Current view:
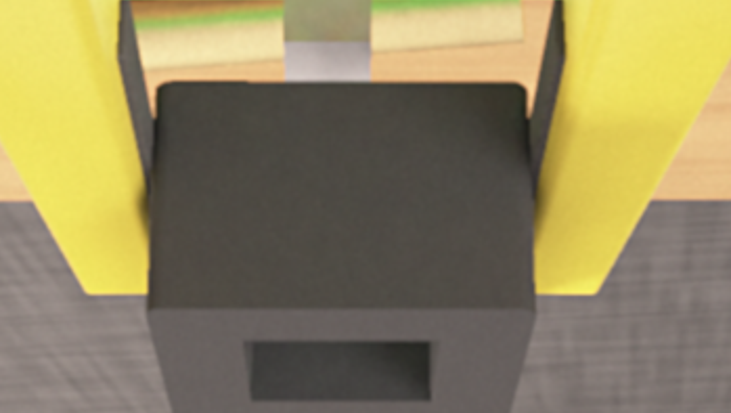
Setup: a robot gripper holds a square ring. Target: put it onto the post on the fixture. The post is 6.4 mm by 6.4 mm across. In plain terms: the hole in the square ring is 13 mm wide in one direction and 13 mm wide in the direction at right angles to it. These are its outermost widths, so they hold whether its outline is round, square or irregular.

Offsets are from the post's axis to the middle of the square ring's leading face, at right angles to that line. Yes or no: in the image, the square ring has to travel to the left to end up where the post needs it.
Yes
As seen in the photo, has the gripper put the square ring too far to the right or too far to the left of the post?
It has put it too far to the right.
